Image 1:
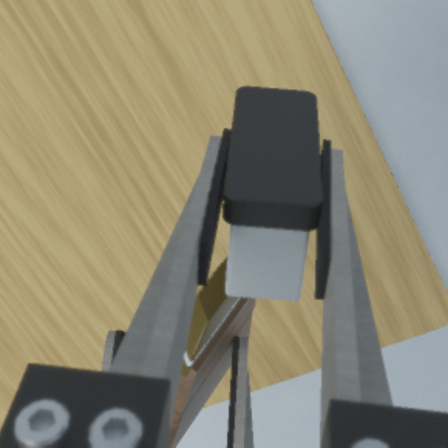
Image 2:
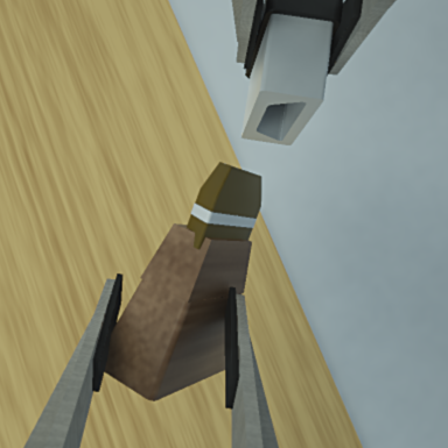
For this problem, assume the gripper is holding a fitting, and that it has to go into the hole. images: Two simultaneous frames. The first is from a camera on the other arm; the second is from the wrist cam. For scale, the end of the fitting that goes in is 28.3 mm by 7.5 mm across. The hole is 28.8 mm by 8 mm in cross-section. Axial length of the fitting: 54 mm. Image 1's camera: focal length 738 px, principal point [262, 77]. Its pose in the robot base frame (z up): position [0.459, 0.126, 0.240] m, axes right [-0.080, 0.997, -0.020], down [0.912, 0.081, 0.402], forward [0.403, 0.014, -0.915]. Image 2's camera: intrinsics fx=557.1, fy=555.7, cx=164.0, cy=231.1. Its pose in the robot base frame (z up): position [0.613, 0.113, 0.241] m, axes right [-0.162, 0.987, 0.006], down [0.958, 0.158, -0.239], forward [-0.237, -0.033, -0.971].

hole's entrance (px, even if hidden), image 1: [265, 234]
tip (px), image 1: [225, 279]
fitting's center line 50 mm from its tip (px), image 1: [185, 369]
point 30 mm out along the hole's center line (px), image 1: [254, 335]
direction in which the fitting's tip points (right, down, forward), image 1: [0.25, -0.66, -0.71]
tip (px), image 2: [239, 168]
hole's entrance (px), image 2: [277, 121]
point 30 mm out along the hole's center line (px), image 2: [260, 239]
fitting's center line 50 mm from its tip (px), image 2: [171, 351]
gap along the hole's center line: 13 mm
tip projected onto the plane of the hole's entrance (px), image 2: [247, 116]
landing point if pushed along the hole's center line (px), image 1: [228, 232]

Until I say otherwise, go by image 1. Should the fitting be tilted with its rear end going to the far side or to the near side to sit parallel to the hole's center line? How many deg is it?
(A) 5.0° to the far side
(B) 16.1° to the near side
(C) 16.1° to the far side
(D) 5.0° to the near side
B

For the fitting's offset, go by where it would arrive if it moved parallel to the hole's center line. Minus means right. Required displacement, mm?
-8 mm

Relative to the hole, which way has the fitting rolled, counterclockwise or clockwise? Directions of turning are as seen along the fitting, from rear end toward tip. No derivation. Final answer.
counterclockwise

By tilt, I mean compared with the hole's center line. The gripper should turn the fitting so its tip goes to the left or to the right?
So the tip goes to the left.

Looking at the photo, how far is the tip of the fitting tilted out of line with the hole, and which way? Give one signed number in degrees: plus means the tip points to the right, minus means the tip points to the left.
10.6°
